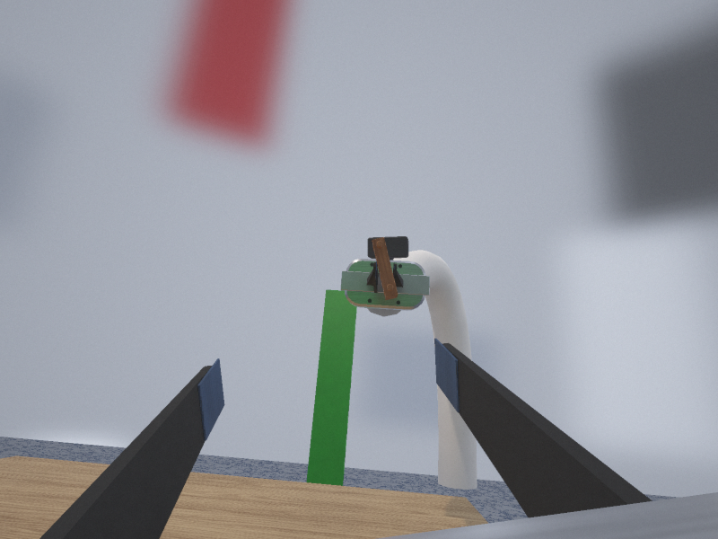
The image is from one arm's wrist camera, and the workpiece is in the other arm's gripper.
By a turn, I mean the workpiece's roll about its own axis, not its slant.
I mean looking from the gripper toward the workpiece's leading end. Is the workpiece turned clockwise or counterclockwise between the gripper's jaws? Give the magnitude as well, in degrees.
clockwise, 17°
